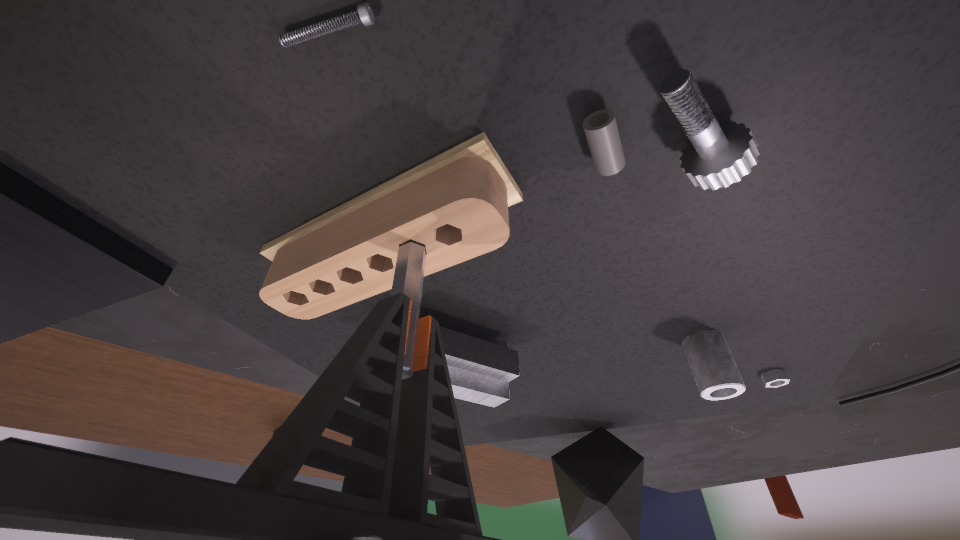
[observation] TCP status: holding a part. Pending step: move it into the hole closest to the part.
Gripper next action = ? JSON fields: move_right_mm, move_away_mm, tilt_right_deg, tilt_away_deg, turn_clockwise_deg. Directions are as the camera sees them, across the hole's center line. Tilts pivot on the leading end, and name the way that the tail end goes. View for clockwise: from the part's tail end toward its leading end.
{"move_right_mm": 0.0, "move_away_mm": -0.1, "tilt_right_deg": 0, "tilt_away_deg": 0, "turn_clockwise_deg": 0}
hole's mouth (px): x=412, y=249
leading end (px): x=412, y=250
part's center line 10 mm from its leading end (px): x=409, y=274
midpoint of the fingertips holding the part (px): x=409, y=311
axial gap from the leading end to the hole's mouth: 0.2 mm
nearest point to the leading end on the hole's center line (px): x=412, y=250
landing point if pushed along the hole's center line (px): x=412, y=250
